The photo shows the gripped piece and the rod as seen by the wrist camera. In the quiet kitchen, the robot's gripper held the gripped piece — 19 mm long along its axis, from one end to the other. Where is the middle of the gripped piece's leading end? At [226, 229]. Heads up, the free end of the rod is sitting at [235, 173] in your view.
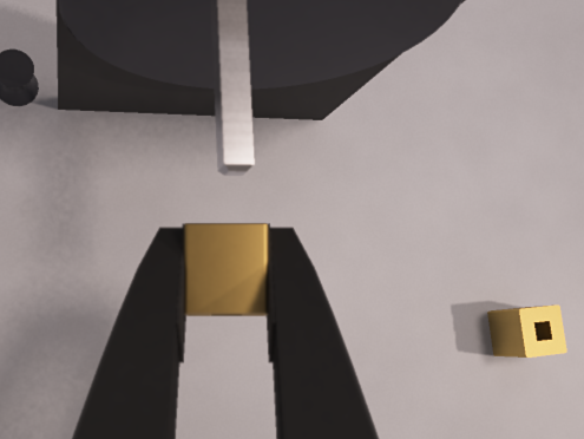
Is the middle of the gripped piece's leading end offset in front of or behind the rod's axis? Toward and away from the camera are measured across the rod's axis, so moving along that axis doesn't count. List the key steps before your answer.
Leading end at [226, 229], rod at [235, 173]
Gap along the axis ≈ 10.2 mm
Pushed straight on, it lands at [224, 184]
Its miss has a component of 10.1 px away from the viewer
Scale that way ≈ 1.06 px/mm
Offset = 10.1 / 1.06 = 9.5 mm
Answer: Behind

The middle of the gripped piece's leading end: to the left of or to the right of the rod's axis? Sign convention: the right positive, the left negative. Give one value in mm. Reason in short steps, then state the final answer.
Leading end at [226, 229], rod at [235, 173]
Gap along the axis ≈ 10.2 mm
Pushed straight on, it lands at [224, 184]
Its miss has a component of 11.8 px to the left
Scale that way ≈ 4.64 px/mm
Offset = 11.8 / 4.64 = 2.5 mm
Answer: -2.5

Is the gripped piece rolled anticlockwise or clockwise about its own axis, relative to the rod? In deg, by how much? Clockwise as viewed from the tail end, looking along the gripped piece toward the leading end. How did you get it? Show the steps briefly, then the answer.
Across its leading end, its midline runs from [187, 229] to [265, 229]
Matched to the rod, that would run from [187, 227] to [264, 231]
So it's rolled about 14° anticlockwise
Answer: Anticlockwise, 14°

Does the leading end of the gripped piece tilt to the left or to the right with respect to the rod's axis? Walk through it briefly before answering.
Leading end at [226, 229]
10 mm back along its center line: [226, 274]
If it were straight, that would be at [228, 274]
The difference has a component of 1.9 px to the left
At about 4.57 px/mm, that's 1.9 / 4.57 = 0.4 mm
Its tail end leans asin(0.4 / 10) = 2° that way, so its leading end points to the right
Answer: Right
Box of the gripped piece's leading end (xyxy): [184, 222, 268, 235]
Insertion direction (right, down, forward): [-0.04, -0.99, 0.13]
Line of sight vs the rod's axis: 76°
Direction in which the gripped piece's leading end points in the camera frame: [0.00, -0.99, 0.15]
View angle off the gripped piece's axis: 81°
